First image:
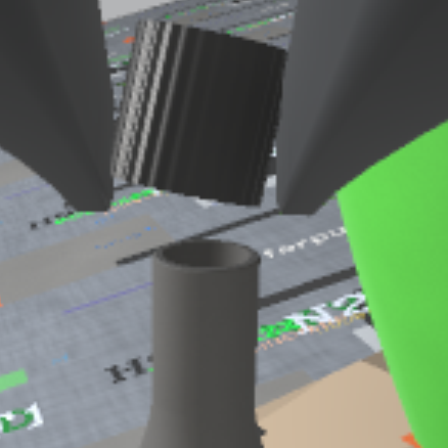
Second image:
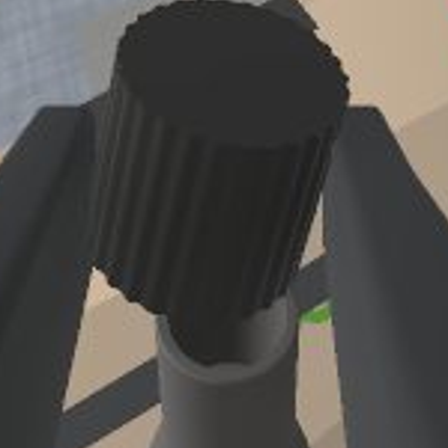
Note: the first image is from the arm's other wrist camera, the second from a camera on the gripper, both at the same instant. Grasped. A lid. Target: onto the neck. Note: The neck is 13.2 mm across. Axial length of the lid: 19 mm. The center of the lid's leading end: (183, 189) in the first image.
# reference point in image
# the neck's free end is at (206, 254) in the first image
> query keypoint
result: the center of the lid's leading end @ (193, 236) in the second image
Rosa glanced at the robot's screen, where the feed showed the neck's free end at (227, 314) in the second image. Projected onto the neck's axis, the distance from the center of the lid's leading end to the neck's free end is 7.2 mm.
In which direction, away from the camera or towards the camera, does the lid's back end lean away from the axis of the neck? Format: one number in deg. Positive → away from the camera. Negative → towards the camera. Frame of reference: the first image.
11
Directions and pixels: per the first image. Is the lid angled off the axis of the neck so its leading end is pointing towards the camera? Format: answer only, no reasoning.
Yes
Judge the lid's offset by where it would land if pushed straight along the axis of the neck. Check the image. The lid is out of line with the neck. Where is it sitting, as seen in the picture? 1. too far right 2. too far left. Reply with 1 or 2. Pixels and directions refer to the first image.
2
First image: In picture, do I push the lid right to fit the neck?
Yes
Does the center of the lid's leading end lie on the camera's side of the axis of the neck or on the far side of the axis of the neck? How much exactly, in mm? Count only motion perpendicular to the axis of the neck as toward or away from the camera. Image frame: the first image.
Far side, 3.2 mm
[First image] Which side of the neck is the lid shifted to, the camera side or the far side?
The far side, 3.2 mm.
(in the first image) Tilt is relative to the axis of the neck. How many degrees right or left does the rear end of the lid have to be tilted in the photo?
11° left.
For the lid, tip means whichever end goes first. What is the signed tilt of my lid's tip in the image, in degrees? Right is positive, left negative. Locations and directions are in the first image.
-11°
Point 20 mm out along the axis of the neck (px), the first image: (209, 92)
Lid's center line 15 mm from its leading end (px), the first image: (208, 70)
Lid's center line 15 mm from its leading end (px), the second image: (224, 107)
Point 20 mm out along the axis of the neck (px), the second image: (225, 178)
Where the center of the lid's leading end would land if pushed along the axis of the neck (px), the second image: (195, 282)
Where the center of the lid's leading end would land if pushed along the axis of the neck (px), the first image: (182, 245)
